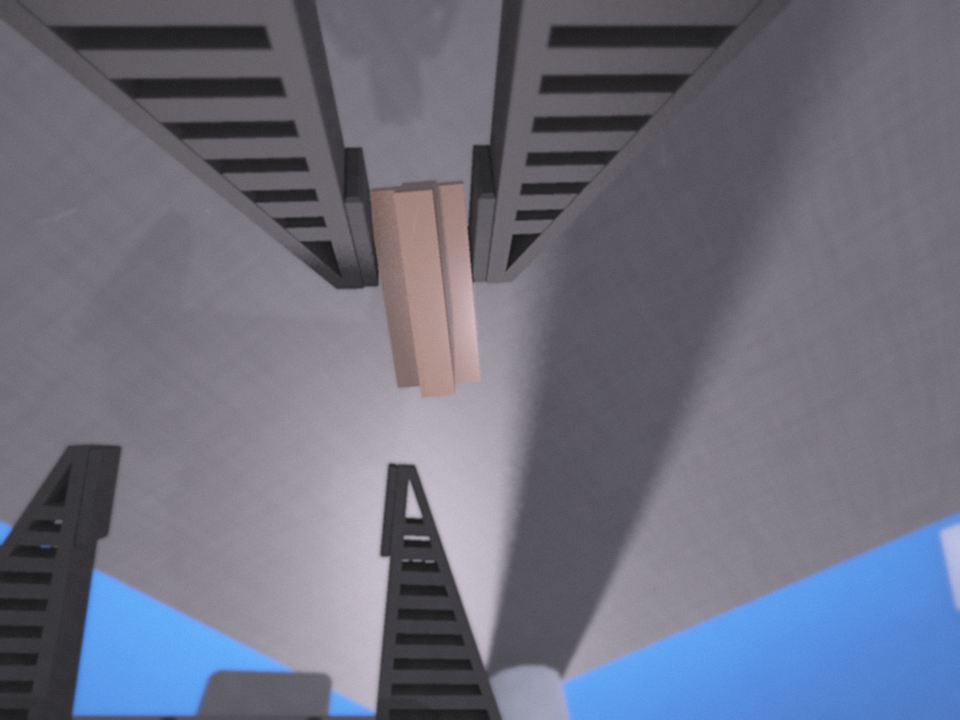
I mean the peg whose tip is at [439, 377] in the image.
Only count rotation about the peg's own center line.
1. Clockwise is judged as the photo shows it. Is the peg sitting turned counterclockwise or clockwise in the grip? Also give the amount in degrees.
clockwise, 4°
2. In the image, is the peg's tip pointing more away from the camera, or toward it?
away
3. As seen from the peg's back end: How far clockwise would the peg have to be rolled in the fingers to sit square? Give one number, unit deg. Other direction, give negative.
-4
